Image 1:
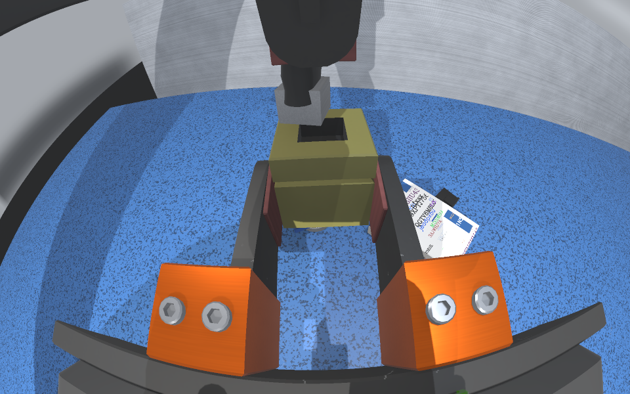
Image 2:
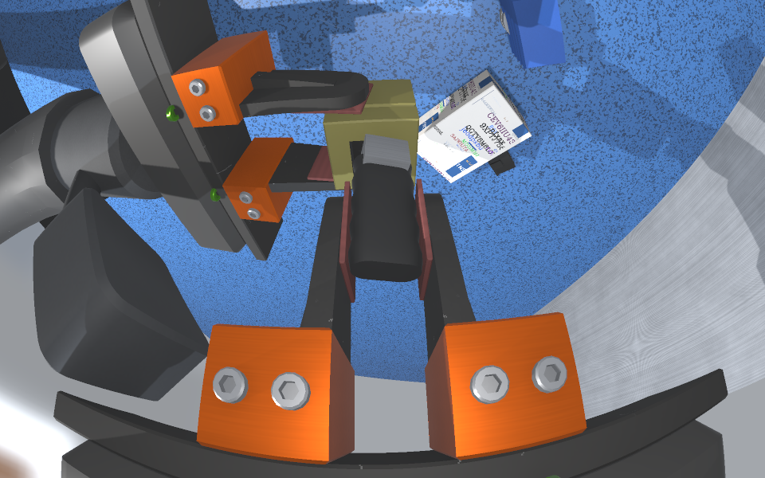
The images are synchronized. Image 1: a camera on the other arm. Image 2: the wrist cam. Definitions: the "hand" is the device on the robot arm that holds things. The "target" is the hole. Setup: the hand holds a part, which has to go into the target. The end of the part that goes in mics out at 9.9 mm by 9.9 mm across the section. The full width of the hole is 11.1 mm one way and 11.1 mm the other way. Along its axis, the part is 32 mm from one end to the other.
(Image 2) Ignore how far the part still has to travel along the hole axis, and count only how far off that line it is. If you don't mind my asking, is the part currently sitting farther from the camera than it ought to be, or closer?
closer
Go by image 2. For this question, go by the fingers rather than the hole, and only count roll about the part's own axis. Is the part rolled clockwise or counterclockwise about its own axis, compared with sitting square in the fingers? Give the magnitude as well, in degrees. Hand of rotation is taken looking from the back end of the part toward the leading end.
14 deg clockwise
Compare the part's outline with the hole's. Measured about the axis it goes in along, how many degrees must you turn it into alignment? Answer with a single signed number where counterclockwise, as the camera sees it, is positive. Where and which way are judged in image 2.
+14 degrees
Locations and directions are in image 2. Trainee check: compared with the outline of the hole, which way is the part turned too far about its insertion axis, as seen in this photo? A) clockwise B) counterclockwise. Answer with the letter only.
A
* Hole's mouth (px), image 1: [322, 128]
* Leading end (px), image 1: [306, 115]
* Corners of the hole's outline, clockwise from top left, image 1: [299, 119], [343, 117], [347, 140], [297, 142]
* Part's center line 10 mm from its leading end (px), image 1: [302, 75]
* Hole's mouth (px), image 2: [373, 157]
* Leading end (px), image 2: [382, 152]
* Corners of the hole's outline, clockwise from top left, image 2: [349, 141], [394, 139], [394, 173], [353, 174]
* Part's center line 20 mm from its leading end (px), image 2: [384, 216]
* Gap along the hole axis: 2.6 mm
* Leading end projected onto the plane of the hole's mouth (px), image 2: [381, 146]
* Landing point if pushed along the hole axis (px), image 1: [306, 124]
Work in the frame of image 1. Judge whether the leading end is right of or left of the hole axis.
Left
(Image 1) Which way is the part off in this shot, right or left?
It's off to the left.
